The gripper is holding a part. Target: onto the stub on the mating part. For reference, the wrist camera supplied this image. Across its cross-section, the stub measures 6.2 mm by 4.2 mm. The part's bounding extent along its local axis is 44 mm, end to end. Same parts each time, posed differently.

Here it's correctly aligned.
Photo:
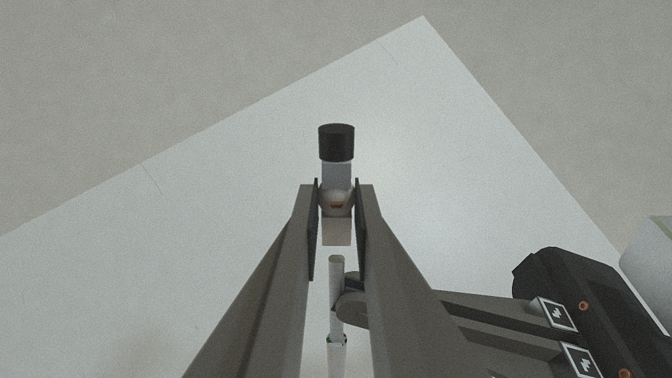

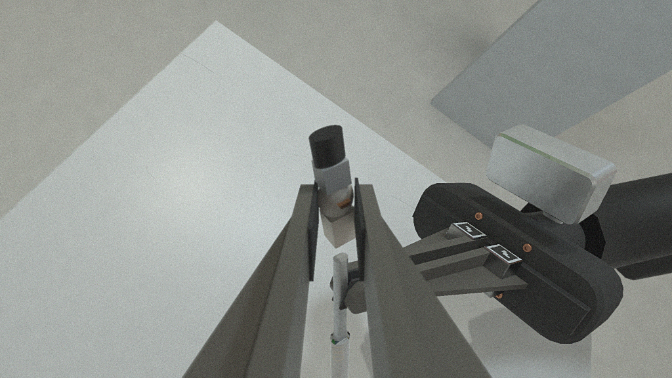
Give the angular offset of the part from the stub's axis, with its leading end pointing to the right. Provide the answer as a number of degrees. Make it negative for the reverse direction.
6

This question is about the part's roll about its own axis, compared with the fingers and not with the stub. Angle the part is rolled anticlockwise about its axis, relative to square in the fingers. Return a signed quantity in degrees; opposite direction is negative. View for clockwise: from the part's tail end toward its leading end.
32

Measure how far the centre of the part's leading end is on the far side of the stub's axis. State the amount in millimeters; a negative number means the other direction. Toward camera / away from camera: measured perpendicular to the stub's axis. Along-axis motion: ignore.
-1

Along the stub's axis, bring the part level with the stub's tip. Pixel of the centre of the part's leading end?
[341, 260]

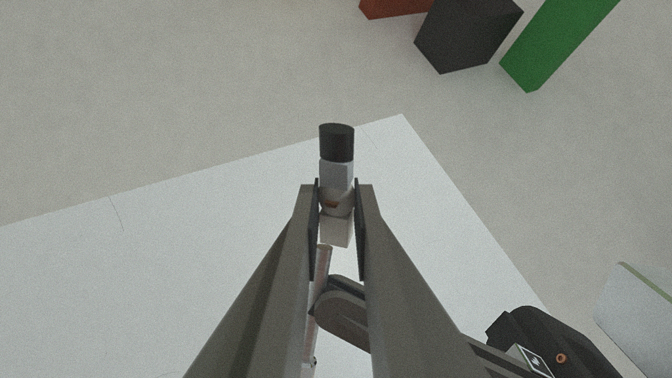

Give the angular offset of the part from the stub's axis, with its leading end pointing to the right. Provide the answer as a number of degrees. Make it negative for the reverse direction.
8

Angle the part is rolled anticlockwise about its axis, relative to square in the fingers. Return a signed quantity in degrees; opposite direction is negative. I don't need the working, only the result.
-17

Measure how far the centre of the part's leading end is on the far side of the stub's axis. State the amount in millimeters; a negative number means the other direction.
0

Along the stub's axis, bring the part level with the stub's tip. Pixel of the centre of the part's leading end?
[334, 248]

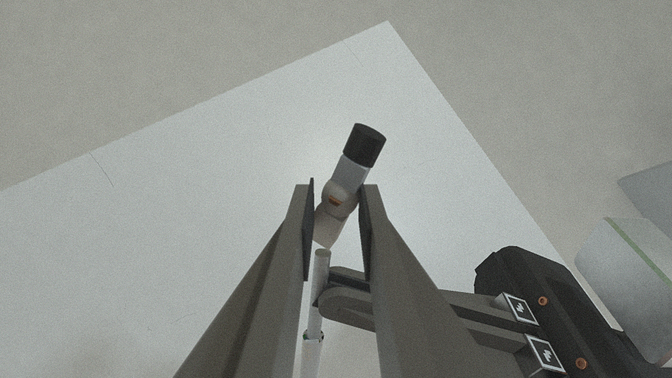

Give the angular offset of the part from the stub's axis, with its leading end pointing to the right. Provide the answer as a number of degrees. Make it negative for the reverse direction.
-14

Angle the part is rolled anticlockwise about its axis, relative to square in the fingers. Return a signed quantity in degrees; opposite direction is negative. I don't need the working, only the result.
-25

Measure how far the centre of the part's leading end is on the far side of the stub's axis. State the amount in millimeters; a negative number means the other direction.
-1

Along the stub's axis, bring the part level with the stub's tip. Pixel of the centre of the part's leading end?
[319, 253]

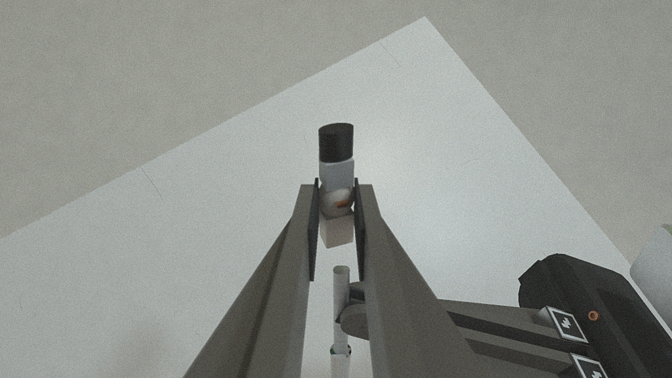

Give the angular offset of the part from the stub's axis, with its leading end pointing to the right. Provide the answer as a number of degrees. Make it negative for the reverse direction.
0

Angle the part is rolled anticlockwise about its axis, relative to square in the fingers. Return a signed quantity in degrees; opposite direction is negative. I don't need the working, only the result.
20

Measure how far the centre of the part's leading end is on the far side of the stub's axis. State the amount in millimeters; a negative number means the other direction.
6

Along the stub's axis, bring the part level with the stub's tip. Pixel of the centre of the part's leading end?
[336, 258]

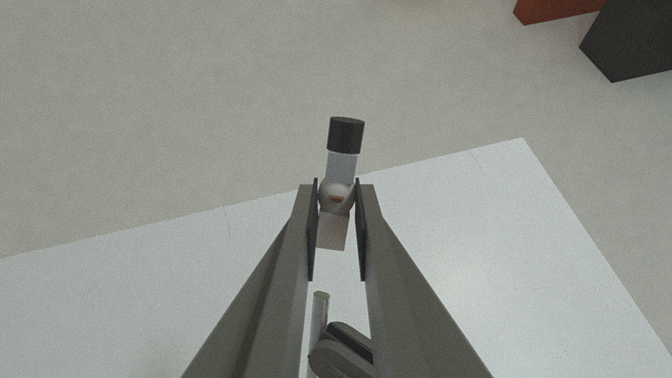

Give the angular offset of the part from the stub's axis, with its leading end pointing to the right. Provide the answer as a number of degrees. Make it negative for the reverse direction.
-2

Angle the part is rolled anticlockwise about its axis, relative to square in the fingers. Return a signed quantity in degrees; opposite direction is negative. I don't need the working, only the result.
-3

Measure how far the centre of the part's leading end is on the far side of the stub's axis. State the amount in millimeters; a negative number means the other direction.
3

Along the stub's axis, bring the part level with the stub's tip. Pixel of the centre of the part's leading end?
[325, 290]

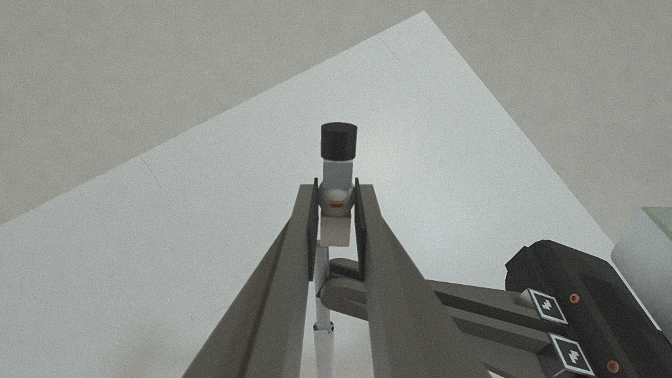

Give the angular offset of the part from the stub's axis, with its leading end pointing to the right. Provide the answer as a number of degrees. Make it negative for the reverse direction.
-2

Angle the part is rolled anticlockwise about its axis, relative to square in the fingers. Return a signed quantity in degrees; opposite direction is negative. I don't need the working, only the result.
0

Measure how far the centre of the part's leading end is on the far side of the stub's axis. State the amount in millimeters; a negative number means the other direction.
-4

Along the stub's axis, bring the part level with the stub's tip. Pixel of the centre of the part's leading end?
[334, 250]

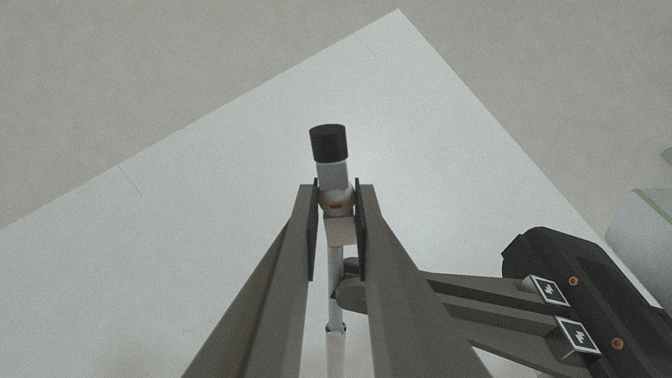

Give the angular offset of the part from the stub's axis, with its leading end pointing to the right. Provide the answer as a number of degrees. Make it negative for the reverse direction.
6

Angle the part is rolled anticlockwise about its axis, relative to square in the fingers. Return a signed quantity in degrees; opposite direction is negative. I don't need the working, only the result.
0

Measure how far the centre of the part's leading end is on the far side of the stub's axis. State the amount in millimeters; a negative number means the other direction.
-2

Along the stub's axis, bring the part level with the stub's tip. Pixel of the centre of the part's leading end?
[341, 247]
